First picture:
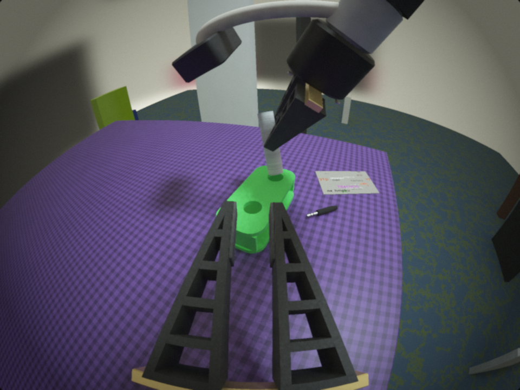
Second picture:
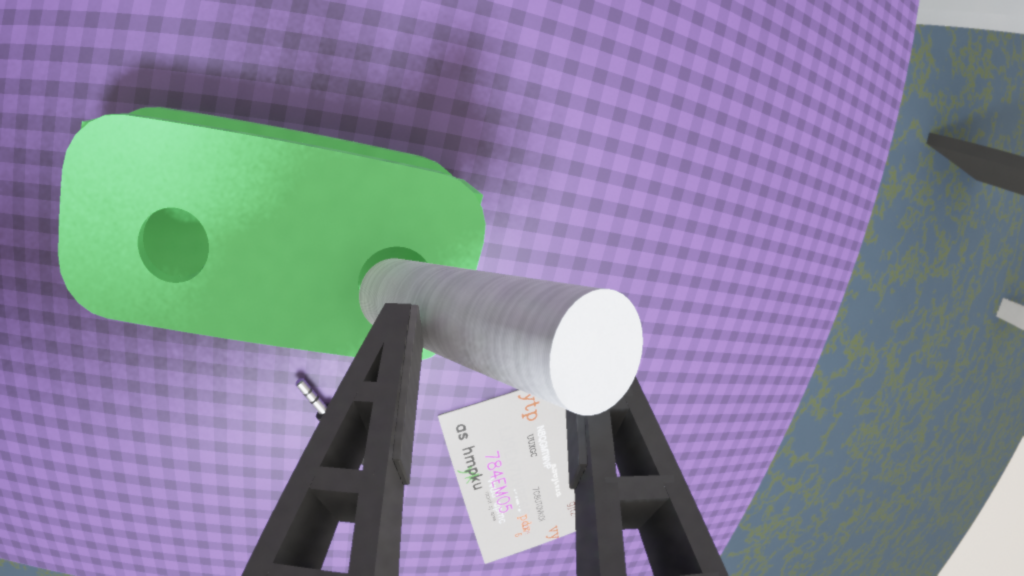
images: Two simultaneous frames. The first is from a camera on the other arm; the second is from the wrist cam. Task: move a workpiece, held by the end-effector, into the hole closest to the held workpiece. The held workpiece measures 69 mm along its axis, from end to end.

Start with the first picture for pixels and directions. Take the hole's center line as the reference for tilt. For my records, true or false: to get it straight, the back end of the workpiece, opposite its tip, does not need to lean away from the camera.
True

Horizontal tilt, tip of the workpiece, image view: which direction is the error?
Right

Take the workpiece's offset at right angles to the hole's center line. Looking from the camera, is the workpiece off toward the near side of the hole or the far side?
Near side
